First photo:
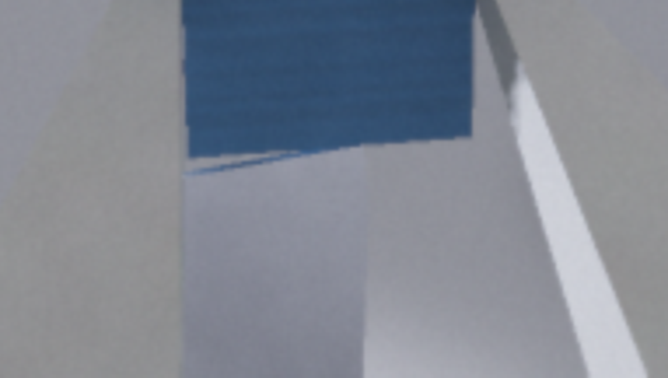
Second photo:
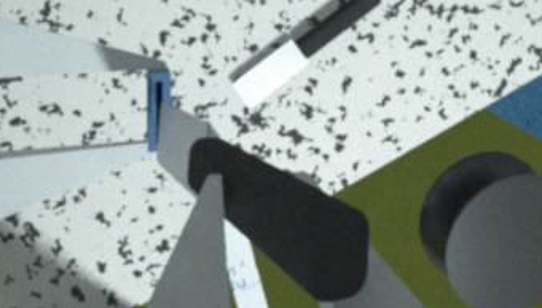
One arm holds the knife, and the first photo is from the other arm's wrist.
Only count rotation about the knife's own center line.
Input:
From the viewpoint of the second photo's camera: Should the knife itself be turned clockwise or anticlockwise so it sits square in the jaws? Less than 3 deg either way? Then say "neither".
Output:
anticlockwise

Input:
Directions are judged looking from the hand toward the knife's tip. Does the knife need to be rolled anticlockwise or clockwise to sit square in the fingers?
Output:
anticlockwise

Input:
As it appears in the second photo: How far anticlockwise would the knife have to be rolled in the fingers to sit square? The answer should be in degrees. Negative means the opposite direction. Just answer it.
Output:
5.9
